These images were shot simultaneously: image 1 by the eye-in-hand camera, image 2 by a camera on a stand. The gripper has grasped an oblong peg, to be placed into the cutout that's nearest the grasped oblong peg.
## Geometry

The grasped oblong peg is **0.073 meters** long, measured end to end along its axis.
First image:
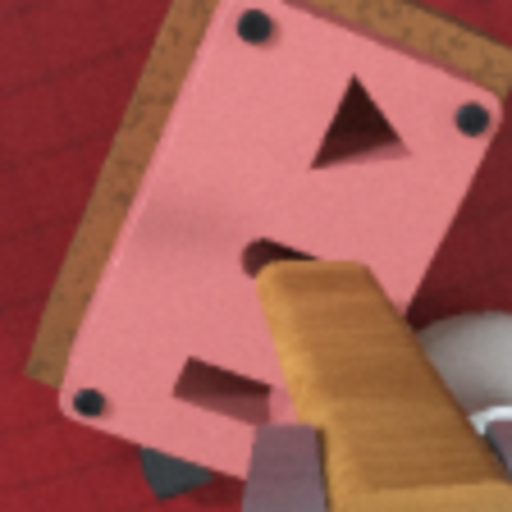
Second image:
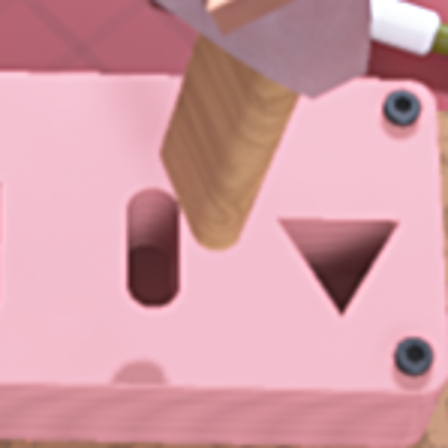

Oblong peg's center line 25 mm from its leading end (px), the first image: (343, 341)
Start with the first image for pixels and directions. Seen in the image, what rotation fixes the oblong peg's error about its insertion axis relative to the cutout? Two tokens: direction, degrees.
clockwise 21
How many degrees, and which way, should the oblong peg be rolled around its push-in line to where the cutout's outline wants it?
21° clockwise.
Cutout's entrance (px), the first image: (293, 271)
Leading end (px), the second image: (200, 191)
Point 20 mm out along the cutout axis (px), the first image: (303, 318)
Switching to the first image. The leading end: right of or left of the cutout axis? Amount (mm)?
3 mm right
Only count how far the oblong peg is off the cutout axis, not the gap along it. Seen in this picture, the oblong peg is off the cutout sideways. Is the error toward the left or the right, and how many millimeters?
Toward the right, 3 mm
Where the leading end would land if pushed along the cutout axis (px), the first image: (305, 243)
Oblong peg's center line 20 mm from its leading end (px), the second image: (224, 125)
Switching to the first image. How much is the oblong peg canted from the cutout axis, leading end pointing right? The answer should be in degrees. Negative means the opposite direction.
-4
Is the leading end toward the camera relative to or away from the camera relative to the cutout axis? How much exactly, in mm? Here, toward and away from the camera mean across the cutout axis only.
5 mm toward
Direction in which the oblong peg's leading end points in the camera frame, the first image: [-0.09, -0.12, 0.99]
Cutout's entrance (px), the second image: (153, 247)
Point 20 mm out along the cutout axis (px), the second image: (161, 185)
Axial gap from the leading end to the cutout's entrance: 18 mm
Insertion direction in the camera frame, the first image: [-0.04, -0.19, 0.98]
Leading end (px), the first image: (315, 283)
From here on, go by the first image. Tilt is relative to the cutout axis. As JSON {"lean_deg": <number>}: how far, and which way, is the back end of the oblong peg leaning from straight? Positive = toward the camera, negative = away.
{"lean_deg": 3}
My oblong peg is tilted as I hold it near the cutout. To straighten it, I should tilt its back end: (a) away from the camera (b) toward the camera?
a
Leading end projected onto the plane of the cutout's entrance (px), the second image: (191, 246)
